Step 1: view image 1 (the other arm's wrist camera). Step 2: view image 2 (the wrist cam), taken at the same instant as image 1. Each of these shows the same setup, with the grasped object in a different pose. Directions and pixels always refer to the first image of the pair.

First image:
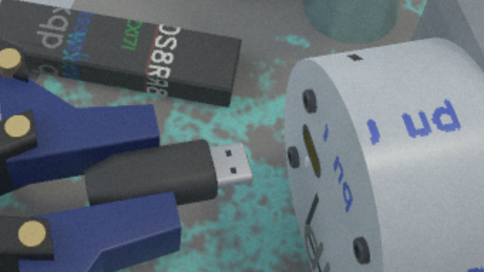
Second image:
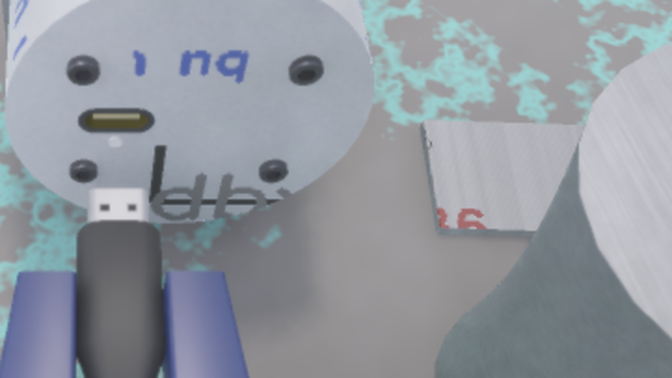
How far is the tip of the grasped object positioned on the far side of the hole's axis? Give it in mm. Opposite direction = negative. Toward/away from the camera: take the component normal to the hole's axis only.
0.0
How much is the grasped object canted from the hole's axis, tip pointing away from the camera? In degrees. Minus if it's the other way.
0
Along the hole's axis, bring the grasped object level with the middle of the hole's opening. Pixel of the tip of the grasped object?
(311, 150)
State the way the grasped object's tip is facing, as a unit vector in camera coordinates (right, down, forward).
[0.98, -0.16, 0.11]

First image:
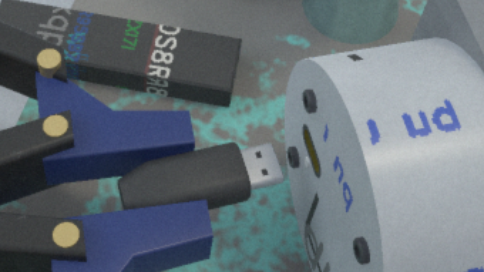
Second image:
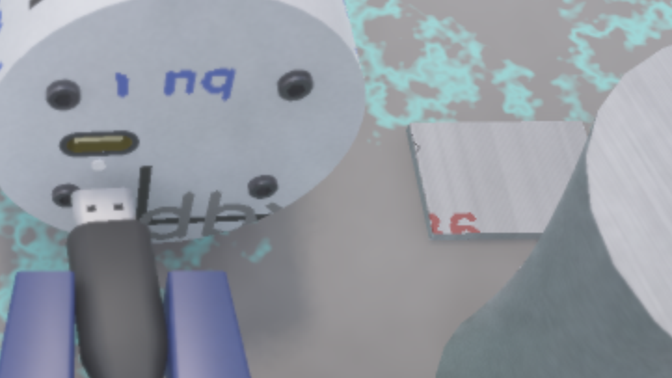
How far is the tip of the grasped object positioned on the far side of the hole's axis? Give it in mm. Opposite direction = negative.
2.2
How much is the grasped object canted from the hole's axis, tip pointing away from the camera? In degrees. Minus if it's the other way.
1
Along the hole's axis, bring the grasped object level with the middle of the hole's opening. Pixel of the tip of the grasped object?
(309, 156)
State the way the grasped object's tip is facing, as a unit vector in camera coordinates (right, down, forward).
[0.97, -0.21, 0.14]
